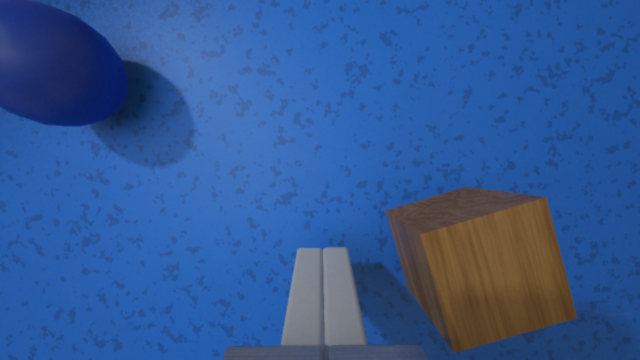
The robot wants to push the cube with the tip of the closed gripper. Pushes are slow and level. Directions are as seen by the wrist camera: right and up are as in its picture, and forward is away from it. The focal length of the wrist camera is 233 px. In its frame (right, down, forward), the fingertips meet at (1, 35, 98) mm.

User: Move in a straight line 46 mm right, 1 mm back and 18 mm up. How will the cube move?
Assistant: It slides, and turns clockwise by about 30° (seen from above).

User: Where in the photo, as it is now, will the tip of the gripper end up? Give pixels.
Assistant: (433, 221)

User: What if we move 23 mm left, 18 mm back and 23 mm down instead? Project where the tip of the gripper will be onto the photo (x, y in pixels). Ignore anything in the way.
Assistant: (256, 349)

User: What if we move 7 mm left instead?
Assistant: (307, 262)
